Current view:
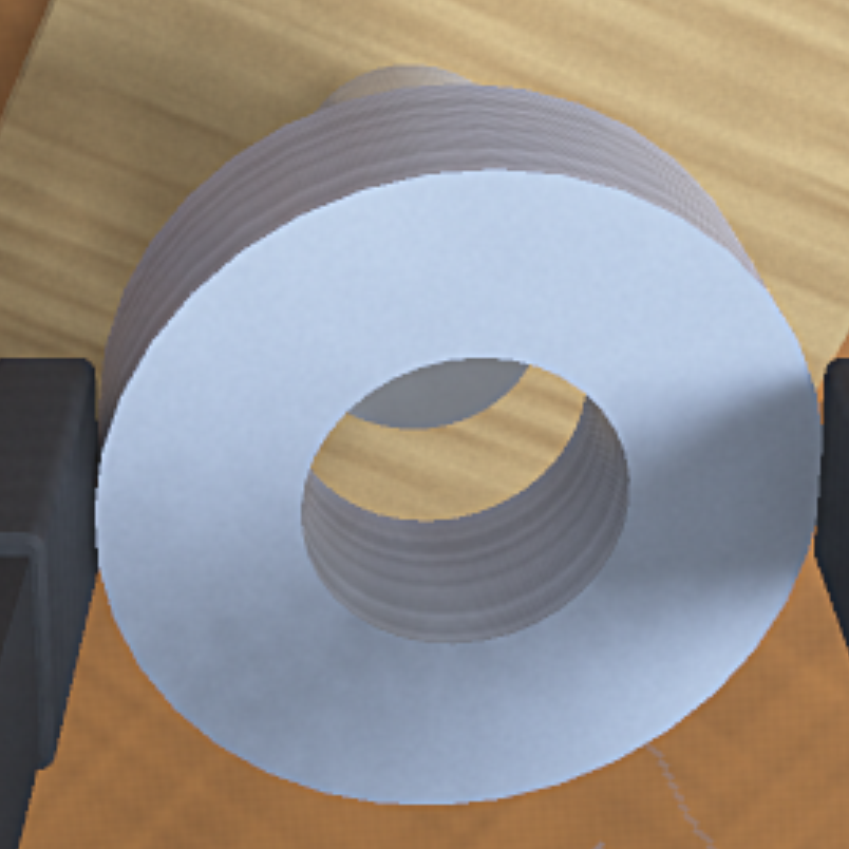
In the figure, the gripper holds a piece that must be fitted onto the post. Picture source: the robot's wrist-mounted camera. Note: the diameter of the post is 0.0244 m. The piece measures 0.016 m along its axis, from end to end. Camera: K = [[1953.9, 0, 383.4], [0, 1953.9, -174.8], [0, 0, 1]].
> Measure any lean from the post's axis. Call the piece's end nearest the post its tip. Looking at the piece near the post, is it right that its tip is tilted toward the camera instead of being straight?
Yes
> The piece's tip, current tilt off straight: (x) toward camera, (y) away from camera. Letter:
x
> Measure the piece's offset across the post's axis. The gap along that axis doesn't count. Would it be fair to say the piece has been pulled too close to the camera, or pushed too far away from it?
pulled
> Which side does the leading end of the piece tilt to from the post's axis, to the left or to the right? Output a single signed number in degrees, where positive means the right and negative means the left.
-7
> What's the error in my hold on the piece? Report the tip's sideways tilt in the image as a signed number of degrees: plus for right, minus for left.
-7°
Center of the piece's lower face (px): (438, 390)
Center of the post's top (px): (413, 311)
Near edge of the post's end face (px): (408, 189)
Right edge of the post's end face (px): (545, 306)
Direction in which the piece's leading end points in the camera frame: [-0.12, -0.29, 0.95]
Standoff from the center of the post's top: 16.2 mm
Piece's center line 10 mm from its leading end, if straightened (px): (441, 456)
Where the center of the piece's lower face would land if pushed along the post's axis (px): (433, 299)
